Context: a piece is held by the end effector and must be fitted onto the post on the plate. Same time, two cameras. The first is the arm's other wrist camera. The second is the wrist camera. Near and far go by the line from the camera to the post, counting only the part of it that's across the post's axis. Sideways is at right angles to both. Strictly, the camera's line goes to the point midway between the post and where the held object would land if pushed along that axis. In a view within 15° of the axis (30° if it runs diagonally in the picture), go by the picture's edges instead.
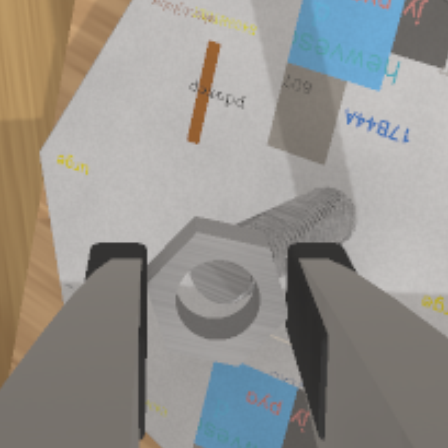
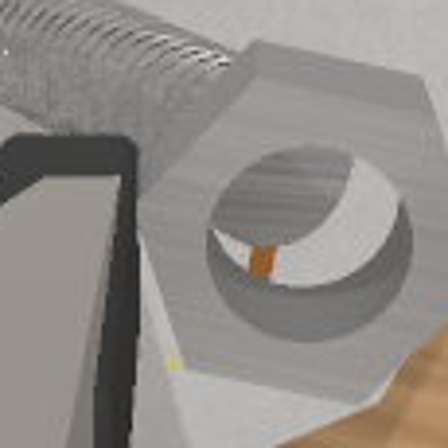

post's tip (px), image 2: (285, 168)
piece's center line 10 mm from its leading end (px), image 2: (309, 244)
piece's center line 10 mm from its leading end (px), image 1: (217, 300)
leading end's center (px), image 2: (302, 195)

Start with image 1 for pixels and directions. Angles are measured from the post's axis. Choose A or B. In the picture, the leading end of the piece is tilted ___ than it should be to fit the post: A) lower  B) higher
B
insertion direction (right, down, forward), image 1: [0.51, -0.23, 0.83]
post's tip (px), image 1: (219, 270)

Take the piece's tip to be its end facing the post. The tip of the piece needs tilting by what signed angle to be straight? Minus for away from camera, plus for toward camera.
+26.0°
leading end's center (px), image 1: (214, 280)

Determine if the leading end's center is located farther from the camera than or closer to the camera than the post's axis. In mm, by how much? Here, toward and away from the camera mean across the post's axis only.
1.8 mm closer

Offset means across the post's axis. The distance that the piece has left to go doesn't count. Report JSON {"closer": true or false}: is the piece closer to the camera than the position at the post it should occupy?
{"closer": true}
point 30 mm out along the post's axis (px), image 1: (120, 318)

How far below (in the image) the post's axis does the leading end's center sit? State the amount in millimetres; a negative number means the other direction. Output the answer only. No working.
1.2

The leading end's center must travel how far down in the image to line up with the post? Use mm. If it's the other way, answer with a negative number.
-1.2
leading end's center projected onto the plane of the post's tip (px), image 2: (258, 172)
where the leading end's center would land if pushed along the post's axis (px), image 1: (230, 272)
